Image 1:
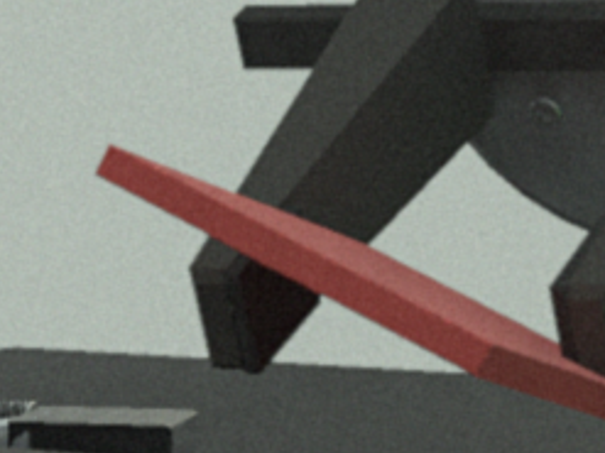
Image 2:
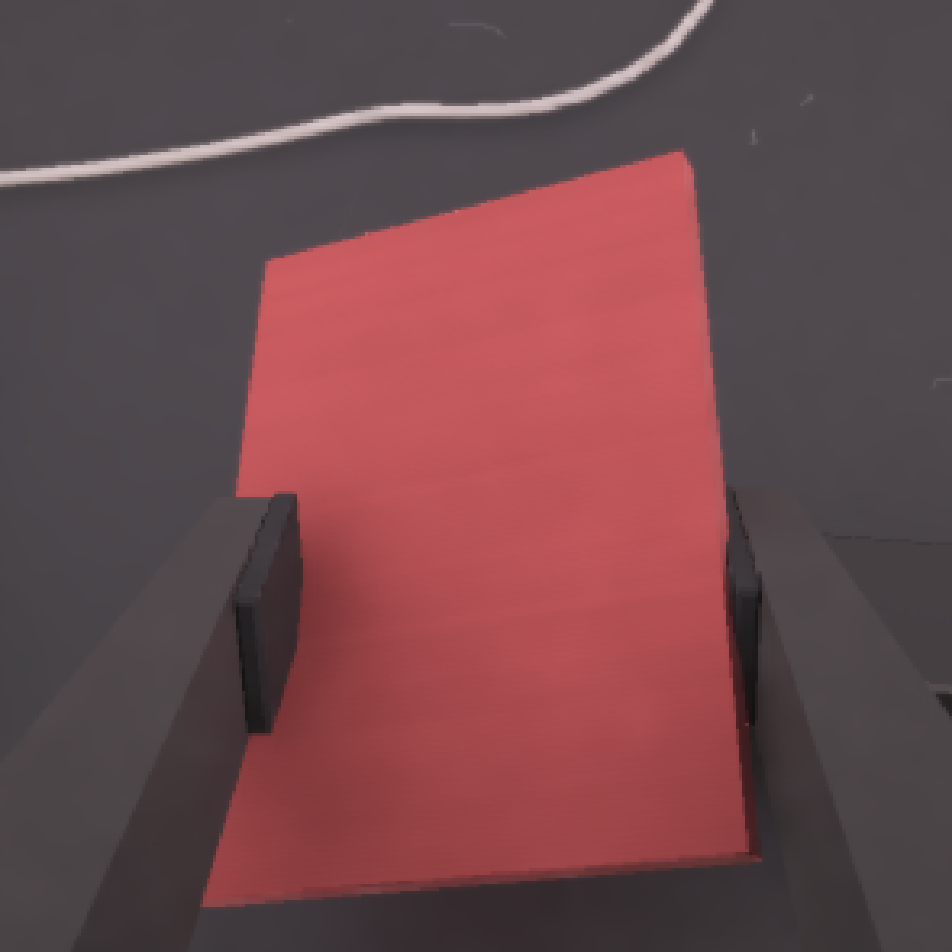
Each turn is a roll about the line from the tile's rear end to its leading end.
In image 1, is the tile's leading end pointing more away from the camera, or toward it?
toward
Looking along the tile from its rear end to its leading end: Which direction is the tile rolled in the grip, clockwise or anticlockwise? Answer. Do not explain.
anticlockwise
